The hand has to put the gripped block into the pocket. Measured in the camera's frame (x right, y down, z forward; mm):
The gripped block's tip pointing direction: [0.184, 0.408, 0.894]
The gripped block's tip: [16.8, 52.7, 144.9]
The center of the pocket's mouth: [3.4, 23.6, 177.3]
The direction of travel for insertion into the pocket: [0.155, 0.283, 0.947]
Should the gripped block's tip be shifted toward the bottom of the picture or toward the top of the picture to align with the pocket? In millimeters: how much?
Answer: up, 37 mm
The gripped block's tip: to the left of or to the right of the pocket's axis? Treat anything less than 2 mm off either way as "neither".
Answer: right
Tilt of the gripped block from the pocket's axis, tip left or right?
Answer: right
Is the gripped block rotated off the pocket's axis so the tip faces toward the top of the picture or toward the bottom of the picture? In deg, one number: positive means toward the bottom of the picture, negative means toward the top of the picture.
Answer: 8
